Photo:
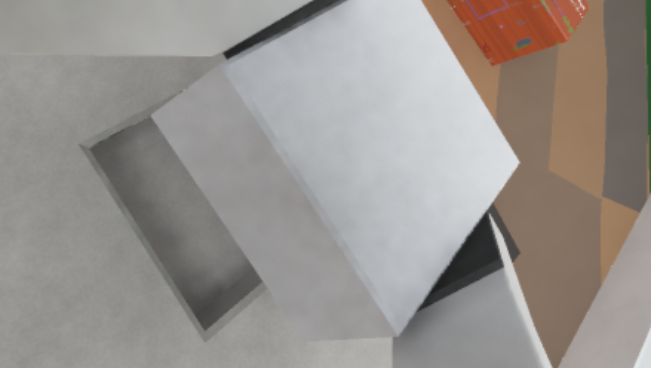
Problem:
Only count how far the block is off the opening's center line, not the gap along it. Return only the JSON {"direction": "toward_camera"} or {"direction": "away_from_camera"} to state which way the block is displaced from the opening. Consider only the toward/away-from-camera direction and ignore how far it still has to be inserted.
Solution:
{"direction": "away_from_camera"}

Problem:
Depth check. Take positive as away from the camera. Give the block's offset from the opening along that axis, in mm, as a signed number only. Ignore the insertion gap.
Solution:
+1.8

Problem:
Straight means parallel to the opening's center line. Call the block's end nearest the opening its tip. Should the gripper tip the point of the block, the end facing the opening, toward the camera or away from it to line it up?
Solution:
Away from it

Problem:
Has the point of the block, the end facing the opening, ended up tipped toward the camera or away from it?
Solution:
Toward the camera

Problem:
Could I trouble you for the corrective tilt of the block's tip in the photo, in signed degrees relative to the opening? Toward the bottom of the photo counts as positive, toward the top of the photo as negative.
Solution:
-5°
